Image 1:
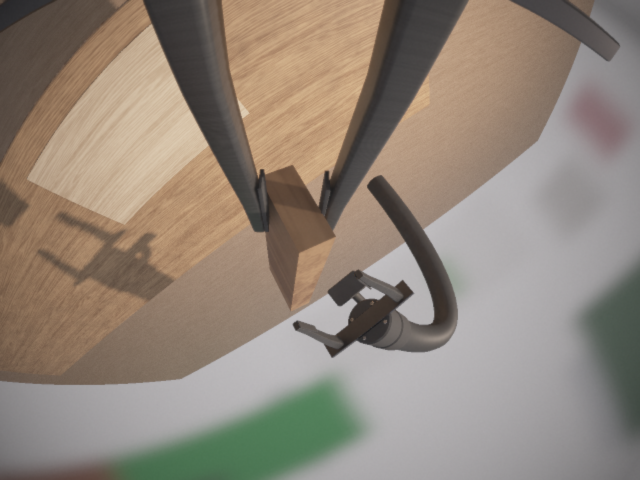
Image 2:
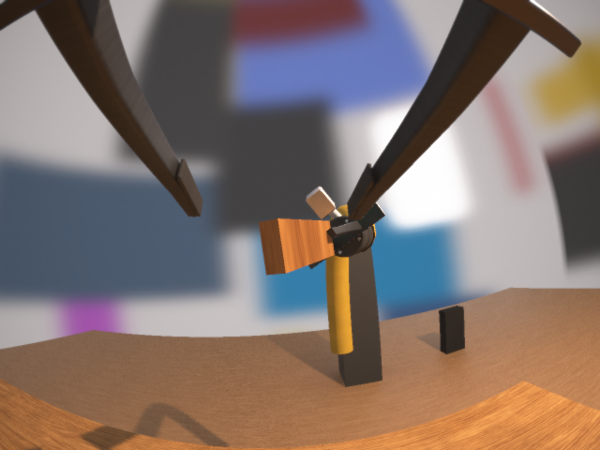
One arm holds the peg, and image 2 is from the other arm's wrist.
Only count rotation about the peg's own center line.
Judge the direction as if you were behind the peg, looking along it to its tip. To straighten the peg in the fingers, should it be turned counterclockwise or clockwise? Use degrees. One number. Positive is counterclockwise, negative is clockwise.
-27
